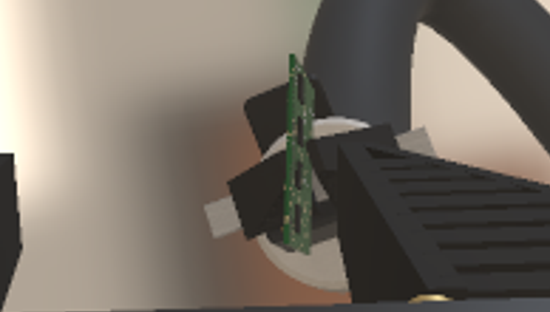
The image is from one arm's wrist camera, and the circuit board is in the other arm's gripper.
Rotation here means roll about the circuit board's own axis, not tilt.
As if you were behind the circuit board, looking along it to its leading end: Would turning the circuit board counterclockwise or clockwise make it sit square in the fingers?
Clockwise
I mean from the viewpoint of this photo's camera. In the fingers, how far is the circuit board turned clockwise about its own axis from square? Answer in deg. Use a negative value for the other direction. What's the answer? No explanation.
21
